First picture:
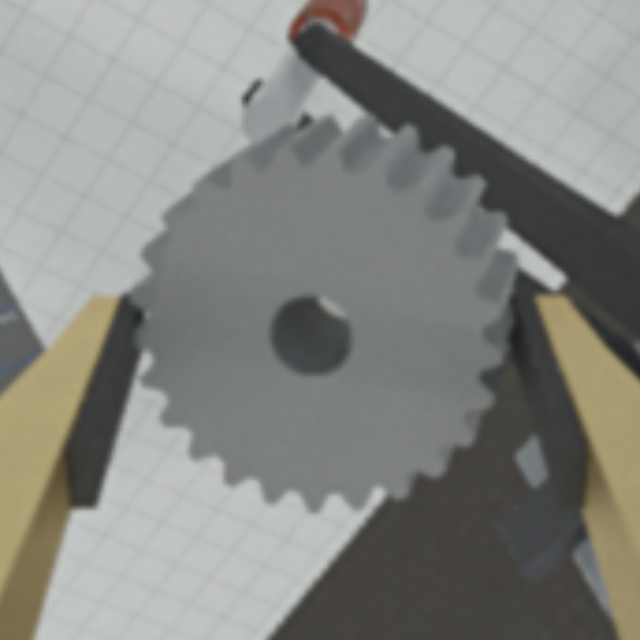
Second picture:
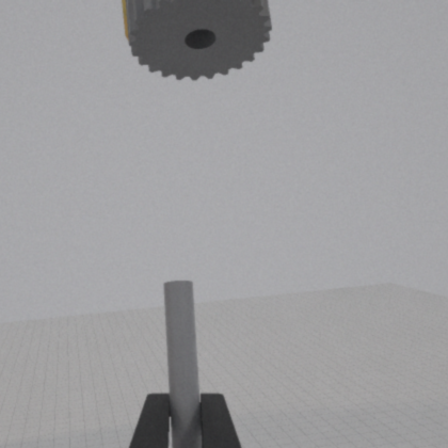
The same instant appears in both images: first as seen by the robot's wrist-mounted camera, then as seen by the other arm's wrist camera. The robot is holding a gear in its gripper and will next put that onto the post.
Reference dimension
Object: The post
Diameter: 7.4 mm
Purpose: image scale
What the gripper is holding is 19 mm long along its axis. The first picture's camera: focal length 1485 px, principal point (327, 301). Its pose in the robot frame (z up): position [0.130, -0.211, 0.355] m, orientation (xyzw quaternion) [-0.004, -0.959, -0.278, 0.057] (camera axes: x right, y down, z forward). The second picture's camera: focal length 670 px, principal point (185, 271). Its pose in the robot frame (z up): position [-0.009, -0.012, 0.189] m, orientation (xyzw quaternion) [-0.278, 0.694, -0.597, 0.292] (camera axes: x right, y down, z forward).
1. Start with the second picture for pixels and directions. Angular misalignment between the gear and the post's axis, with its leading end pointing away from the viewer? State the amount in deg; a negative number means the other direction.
-7
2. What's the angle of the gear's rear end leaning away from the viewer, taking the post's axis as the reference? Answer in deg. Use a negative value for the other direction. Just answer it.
+7
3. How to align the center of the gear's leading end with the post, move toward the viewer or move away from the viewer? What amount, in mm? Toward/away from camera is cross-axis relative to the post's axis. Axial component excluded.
away, 14.2 mm
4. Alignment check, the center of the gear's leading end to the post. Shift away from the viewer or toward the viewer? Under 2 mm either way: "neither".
away
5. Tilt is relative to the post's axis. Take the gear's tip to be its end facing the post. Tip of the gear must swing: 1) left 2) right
1
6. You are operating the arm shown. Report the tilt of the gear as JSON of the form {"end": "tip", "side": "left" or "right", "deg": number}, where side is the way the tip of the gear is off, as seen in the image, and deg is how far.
{"end": "tip", "side": "right", "deg": 2}
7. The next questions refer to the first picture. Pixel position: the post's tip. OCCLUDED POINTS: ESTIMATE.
(267, 122)
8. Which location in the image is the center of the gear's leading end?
(350, 282)
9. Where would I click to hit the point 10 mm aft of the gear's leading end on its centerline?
(330, 309)
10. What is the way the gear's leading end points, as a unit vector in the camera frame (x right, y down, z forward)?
[0.21, -0.28, 0.94]
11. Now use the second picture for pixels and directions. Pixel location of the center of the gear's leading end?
(200, 39)
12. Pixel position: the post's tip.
(178, 283)
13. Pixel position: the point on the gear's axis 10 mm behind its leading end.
(196, 5)
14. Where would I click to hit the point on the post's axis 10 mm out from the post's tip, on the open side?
(175, 244)
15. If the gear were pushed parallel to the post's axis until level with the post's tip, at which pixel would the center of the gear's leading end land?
(216, 270)
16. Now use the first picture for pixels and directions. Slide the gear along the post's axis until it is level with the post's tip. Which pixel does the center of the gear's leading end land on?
(385, 148)
